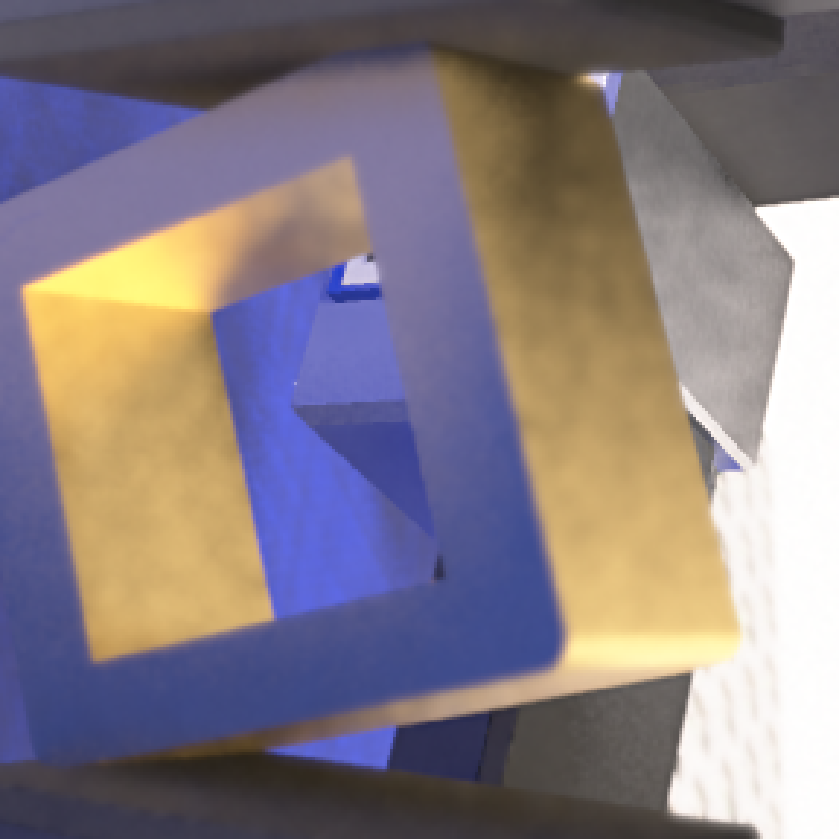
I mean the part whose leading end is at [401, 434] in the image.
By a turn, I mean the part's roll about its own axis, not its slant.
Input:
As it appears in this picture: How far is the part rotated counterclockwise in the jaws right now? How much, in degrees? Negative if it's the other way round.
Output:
16
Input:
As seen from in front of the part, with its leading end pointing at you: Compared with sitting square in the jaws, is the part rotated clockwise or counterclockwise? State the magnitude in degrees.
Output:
16° clockwise
